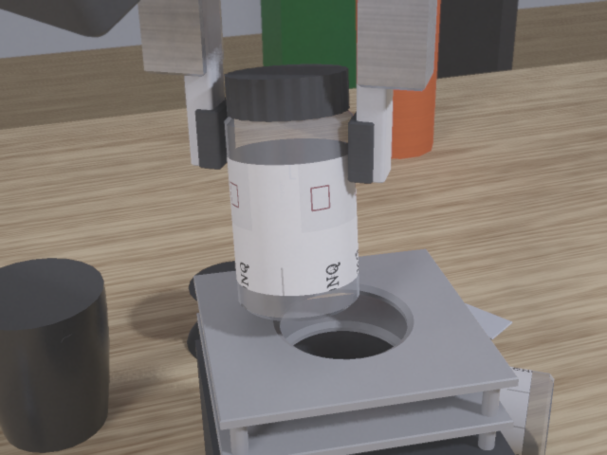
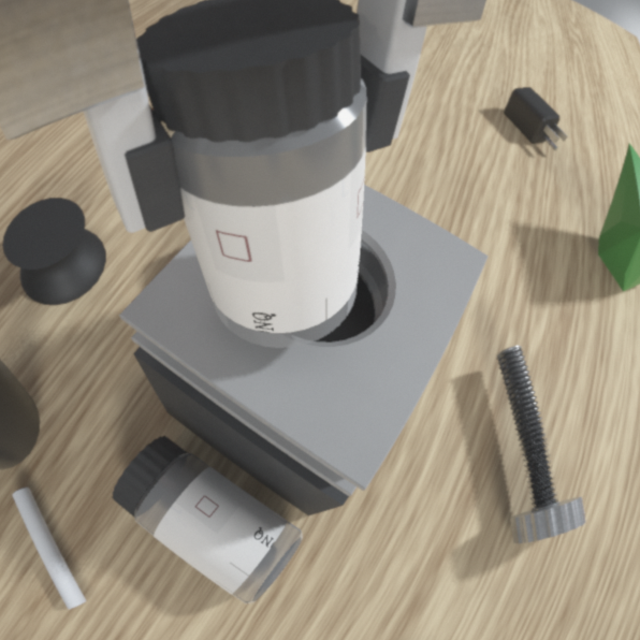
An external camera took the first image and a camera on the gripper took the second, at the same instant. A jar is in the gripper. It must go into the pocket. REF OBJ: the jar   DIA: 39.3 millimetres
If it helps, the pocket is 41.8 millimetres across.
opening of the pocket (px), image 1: [343, 318]
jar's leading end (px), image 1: [299, 299]
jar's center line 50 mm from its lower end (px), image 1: [290, 148]
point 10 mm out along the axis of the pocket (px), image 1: [343, 291]
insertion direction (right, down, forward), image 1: [0.02, 0.89, 0.45]
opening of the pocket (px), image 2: [321, 275]
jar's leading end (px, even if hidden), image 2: [284, 288]
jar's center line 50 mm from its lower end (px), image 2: [263, 135]
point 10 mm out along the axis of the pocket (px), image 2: [326, 256]
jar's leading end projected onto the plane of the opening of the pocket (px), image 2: [282, 298]
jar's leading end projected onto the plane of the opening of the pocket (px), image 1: [299, 315]
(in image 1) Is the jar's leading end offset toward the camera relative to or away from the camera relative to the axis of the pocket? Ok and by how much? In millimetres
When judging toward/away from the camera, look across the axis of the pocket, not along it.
away, 2.0 mm
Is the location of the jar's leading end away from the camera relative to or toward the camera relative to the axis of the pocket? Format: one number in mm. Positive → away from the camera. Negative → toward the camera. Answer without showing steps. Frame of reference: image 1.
2.0
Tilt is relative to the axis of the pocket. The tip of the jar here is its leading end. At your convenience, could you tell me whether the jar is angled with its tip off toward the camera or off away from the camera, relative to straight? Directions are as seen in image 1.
Toward
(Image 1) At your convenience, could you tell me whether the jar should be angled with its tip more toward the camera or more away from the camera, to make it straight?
Away
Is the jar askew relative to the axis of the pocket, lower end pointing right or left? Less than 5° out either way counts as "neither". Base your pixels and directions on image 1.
neither
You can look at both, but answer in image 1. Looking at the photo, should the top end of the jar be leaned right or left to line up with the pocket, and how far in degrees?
Right, 2°
